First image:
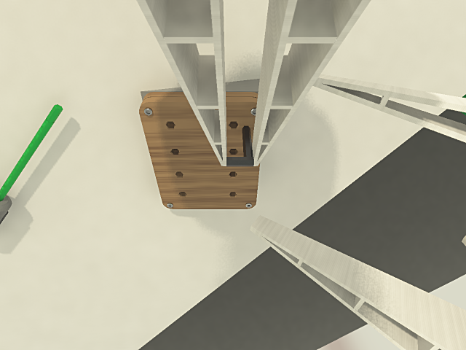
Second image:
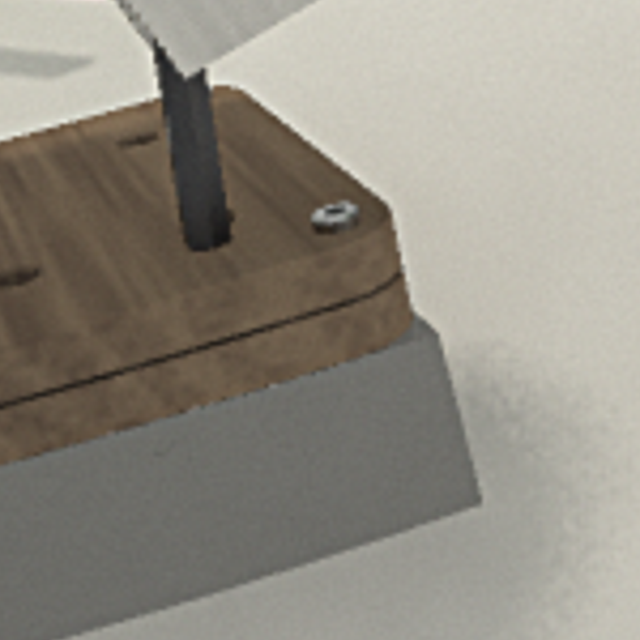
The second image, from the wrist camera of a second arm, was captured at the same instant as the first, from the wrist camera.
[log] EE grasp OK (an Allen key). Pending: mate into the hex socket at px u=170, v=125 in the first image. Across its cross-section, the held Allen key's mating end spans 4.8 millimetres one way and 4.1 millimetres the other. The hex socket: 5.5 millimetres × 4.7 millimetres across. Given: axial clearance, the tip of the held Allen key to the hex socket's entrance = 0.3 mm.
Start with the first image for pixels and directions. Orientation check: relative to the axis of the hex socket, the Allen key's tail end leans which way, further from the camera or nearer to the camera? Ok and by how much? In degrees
Nearer, 4 degrees
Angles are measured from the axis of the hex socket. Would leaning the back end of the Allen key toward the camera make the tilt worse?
Yes
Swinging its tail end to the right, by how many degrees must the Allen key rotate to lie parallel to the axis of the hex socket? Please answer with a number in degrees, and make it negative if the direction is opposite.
1
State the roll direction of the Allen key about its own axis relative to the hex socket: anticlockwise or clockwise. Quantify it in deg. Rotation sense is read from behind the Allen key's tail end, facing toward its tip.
Unclear from this view: somewhere between 16 degrees clockwise and 12 degrees anticlockwise. I'd look again from closer, or from another side.
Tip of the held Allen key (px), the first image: (246,128)
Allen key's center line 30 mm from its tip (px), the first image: (248,160)
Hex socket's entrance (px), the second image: (140,138)
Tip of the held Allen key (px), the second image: (208,244)
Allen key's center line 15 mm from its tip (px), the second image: (183,89)
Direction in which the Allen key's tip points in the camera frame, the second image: [0.15, 0.98, 0.14]
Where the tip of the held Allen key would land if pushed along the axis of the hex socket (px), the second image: (209,247)
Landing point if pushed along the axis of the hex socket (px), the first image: (246,128)
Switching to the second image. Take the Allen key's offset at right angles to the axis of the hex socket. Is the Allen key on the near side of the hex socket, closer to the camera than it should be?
Yes
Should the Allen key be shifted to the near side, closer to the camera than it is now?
No
